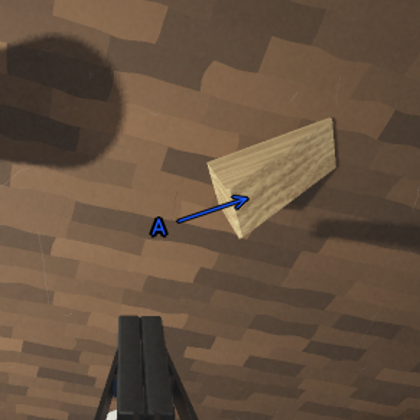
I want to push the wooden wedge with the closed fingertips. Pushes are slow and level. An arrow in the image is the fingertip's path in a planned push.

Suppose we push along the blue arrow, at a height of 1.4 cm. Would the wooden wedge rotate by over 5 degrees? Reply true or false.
true
